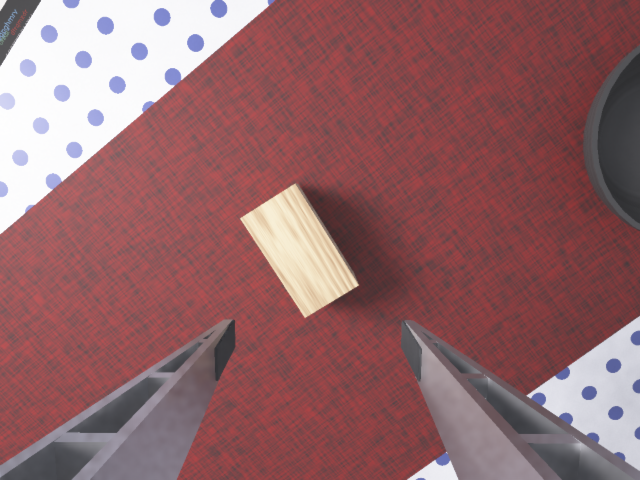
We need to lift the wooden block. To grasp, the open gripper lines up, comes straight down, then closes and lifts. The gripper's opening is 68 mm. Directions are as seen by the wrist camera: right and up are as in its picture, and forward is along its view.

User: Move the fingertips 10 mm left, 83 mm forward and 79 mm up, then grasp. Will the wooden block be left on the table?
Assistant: Yes.

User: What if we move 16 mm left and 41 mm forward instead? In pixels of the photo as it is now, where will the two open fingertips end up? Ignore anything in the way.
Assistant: (220, 314) and (353, 315)

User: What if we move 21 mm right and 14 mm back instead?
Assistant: (282, 341) and (463, 342)

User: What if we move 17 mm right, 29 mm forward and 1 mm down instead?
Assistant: (282, 321) and (423, 322)

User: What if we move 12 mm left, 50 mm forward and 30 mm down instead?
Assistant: (231, 368) and (359, 369)

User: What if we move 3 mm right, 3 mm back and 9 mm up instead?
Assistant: (239, 312) and (409, 312)

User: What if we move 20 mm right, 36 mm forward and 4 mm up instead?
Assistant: (290, 308) and (427, 308)

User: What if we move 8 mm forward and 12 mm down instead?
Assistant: (239, 356) and (397, 357)

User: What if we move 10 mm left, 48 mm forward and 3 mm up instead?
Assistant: (235, 307) and (365, 307)
